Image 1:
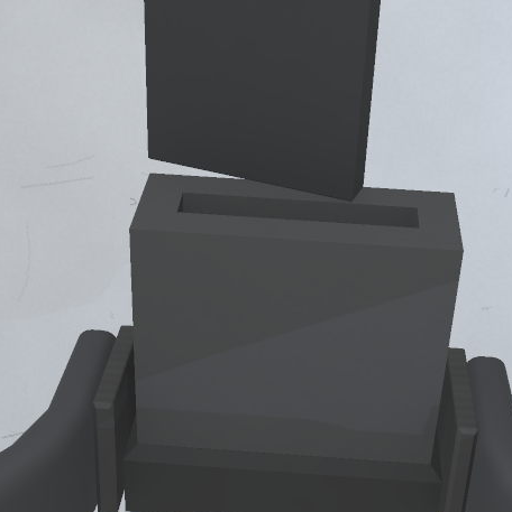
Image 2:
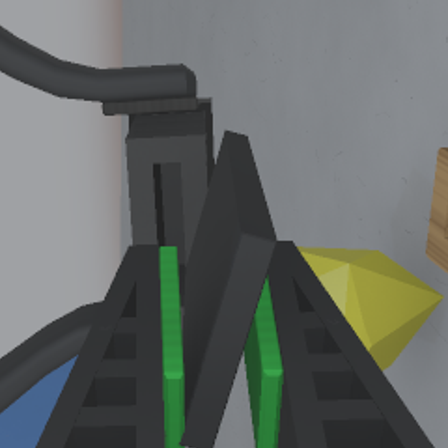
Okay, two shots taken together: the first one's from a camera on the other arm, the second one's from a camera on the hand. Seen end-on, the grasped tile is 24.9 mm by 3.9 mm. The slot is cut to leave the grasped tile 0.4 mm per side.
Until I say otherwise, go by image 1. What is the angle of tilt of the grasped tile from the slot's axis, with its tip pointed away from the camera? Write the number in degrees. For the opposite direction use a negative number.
0
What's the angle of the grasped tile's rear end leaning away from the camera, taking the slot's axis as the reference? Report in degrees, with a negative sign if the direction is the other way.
0
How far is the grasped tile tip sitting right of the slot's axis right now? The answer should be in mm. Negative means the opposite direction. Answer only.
-5.1
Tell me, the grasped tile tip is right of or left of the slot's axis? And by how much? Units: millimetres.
Left, 5.1 mm
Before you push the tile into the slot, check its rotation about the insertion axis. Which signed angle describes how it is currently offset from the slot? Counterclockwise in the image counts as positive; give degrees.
-18°
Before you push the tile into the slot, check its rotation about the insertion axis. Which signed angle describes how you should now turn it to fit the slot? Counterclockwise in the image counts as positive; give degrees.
+18°
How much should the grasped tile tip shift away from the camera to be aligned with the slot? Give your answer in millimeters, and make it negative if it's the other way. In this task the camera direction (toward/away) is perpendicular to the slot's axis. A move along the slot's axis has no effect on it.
-8.2
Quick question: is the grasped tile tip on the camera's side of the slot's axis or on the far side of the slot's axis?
Far side
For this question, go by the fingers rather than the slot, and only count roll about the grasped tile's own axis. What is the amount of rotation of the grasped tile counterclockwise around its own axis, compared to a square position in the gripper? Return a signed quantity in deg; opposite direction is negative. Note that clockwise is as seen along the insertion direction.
-16
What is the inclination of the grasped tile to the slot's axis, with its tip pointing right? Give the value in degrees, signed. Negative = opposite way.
0
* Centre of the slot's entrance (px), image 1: (298, 209)
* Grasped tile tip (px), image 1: (253, 173)
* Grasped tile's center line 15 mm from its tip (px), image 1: (258, 45)
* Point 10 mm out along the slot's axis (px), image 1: (303, 123)
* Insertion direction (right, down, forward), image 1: [-0.04, 0.83, 0.56]
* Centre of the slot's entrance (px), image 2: (170, 236)
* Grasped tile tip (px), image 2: (215, 203)
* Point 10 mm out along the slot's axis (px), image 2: (169, 252)
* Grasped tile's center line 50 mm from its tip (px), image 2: (221, 292)
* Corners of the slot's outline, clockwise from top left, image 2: (152, 163), (180, 162), (188, 306), (161, 308)
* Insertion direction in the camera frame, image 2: [0.05, -0.33, 0.94]
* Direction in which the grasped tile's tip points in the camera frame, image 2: [0.05, -0.33, 0.94]
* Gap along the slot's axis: 0.2 mm
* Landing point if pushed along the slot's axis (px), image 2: (215, 203)
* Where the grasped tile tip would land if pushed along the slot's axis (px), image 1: (253, 174)
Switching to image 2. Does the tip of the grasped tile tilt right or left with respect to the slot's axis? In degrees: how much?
0 deg
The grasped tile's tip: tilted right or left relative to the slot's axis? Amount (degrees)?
0 deg
